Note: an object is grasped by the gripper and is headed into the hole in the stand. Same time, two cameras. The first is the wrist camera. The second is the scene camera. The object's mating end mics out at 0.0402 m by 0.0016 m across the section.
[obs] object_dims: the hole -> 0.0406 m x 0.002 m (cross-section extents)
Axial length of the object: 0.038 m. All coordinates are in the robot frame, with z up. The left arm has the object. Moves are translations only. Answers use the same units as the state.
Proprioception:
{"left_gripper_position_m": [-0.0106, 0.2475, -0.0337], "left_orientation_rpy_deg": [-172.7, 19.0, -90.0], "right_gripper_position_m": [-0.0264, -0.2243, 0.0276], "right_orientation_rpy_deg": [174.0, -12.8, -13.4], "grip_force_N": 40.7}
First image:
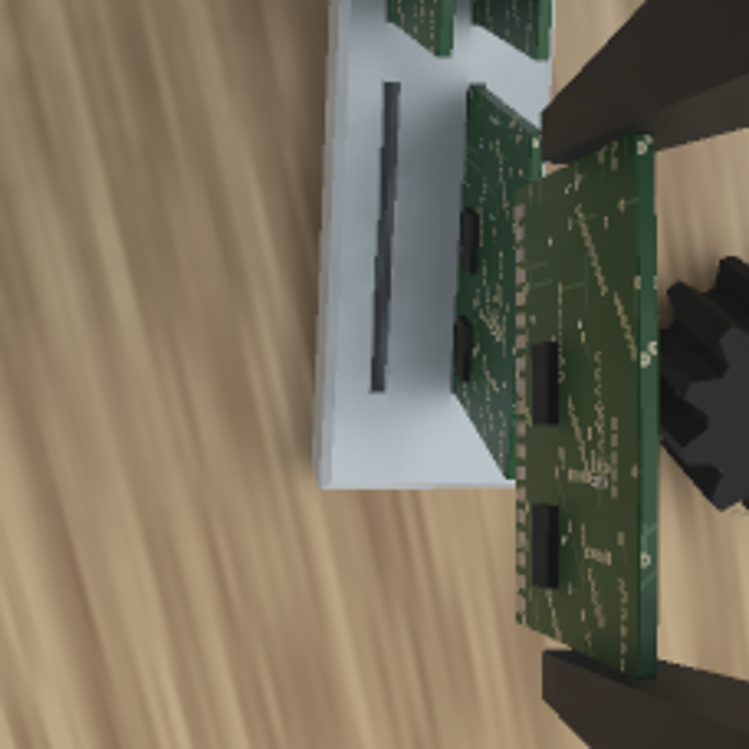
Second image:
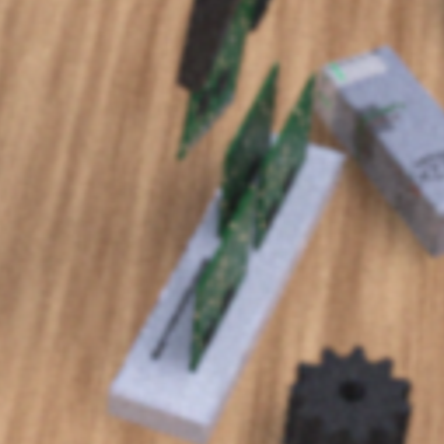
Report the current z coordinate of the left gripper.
-0.0337 m
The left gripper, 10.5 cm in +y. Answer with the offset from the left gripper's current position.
[0.0000, 0.1050, 0.0000]
